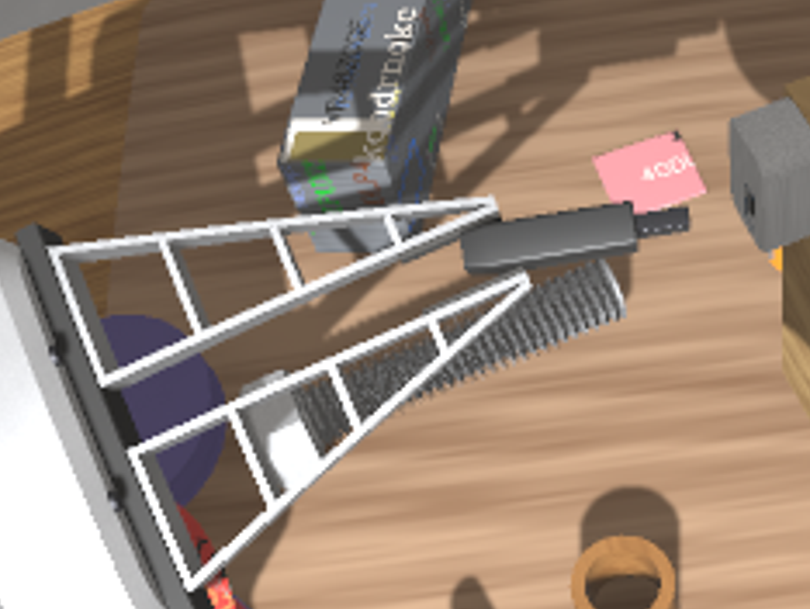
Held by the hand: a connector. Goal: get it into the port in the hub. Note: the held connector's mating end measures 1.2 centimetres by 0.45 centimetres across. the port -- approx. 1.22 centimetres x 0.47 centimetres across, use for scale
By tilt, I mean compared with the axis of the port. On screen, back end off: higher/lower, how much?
Higher, 13.3°

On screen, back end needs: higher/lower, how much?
Lower, 13.3°

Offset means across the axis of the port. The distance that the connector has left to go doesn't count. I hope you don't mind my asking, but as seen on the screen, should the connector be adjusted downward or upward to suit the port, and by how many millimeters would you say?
Downward, 2.7 mm

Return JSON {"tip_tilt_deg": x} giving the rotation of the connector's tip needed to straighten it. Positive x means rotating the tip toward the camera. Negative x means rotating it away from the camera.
{"tip_tilt_deg": -8.4}

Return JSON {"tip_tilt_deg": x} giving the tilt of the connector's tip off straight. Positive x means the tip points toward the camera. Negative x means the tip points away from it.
{"tip_tilt_deg": 8.4}
